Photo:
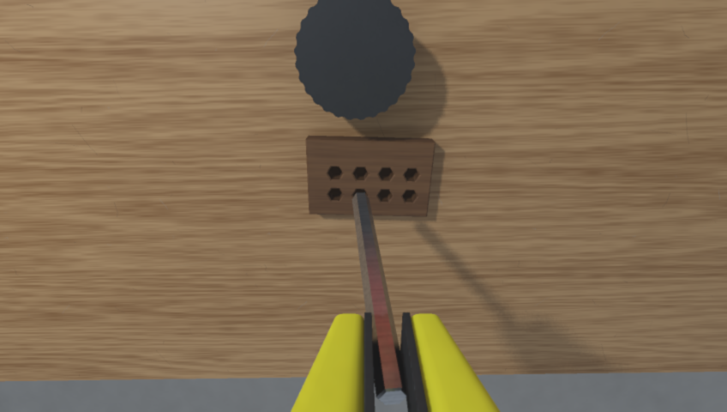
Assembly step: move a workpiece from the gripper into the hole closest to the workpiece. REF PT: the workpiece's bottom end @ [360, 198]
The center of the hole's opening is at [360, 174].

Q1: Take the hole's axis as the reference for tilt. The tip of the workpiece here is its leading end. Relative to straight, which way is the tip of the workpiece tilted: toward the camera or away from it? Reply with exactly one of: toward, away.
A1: toward
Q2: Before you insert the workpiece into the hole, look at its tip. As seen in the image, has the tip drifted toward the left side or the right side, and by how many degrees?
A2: The left side, 5.6 degrees
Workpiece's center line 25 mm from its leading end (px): [366, 236]
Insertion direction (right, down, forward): [0.00, -0.40, 0.92]
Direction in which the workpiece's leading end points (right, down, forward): [-0.09, -0.54, 0.84]
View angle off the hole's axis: 18.2°
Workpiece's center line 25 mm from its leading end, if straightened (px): [359, 226]
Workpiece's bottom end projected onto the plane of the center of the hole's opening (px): [361, 173]
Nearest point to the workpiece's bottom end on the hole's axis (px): [360, 199]
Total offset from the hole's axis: 0.3 mm
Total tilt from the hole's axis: 10.6°
